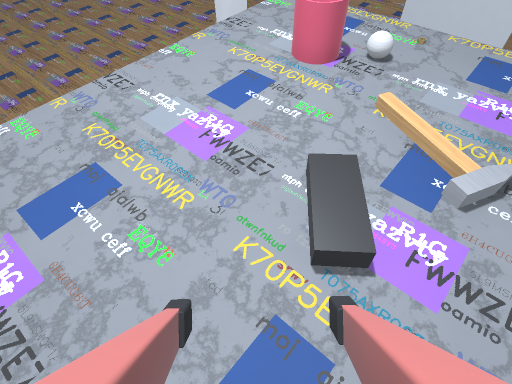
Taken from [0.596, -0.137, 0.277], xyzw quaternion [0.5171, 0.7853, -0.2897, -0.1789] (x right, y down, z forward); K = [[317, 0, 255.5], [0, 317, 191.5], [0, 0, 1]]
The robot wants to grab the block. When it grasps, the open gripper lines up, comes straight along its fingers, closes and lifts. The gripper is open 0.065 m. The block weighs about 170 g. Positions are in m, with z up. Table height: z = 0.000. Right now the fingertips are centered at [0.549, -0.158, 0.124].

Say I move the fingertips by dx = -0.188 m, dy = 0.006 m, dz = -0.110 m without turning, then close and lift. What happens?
It's held firmly, and lifts cleanly.
